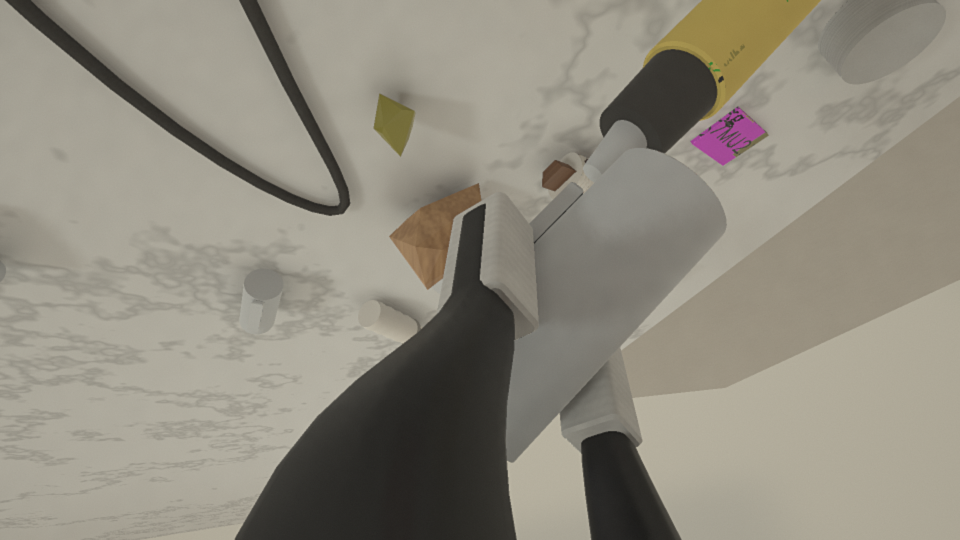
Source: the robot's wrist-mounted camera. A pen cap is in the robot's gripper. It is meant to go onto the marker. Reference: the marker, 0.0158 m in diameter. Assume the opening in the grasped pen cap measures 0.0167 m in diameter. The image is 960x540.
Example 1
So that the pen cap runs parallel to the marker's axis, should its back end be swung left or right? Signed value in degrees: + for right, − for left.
1
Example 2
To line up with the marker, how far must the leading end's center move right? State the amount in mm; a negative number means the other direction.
-11.8
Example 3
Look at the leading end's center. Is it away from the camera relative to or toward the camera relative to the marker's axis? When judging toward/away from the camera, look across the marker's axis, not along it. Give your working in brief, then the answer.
Leading end at (669, 194), marker at (593, 174)
Gap along the axis ≈ 2.8 mm
Pushed straight on, it lands at (680, 183)
Its miss has a component of 50.4 px toward the camera
Scale that way ≈ 3.27 px/mm
Offset = 50.4 / 3.27 = 15.4 mm
Answer: Toward
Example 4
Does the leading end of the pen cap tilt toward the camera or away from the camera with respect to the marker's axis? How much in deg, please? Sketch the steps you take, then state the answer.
If it were straight, the pen cap would be seen about 57° from end-on
It's seen about 63° from end-on
Its back end leans 63 - 57 = 6° away from the camera, so its leading end points toward the camera
Answer: 6° toward
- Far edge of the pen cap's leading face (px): (648, 211)
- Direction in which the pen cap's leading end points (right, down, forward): [0.70, -0.70, 0.11]
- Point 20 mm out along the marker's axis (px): (522, 246)
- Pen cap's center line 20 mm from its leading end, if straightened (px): (586, 287)
